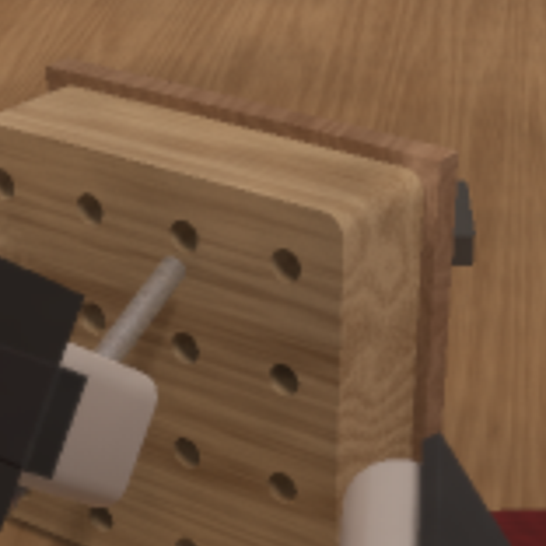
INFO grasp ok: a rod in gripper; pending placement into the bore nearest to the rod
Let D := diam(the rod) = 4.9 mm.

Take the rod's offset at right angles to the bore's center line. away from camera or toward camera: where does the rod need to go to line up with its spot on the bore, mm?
toward camera, 3.2 mm
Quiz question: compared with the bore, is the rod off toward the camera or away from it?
Away from it
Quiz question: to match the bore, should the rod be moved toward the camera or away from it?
Toward it
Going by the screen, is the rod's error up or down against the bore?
The error is down on the screen.
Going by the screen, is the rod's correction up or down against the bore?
The correction is up on the screen.
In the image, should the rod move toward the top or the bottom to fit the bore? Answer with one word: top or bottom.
top
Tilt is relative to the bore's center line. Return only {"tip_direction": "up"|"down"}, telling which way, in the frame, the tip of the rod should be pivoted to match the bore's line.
{"tip_direction": "down"}
